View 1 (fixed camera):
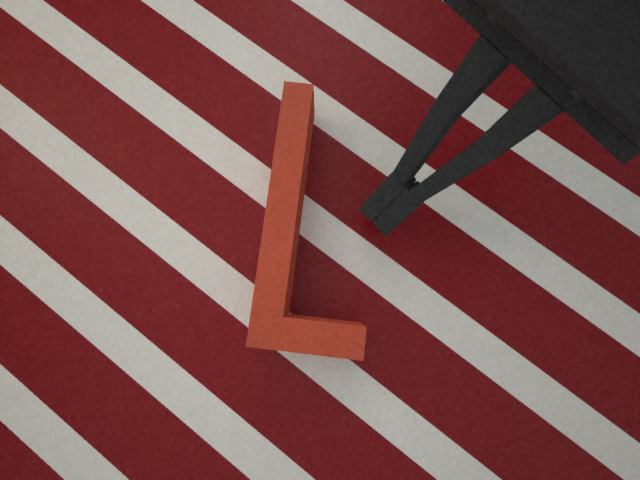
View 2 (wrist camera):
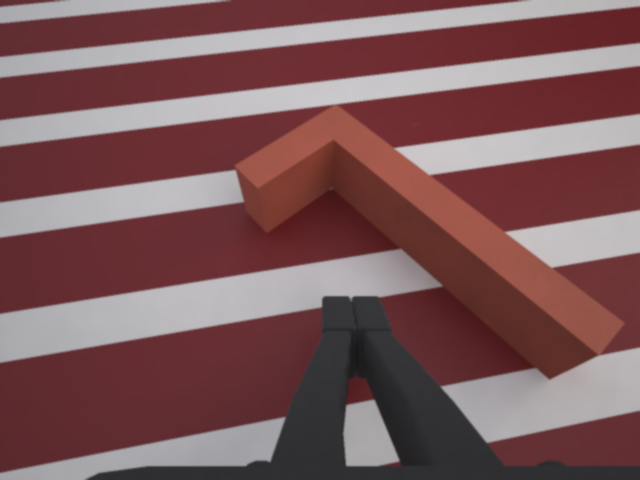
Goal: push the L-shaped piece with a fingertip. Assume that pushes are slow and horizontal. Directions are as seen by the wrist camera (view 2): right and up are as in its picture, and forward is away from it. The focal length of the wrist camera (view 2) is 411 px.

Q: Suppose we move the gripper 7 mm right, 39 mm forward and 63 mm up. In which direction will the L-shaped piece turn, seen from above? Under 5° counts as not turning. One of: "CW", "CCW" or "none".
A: CW

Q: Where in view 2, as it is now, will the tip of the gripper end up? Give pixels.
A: (359, 153)
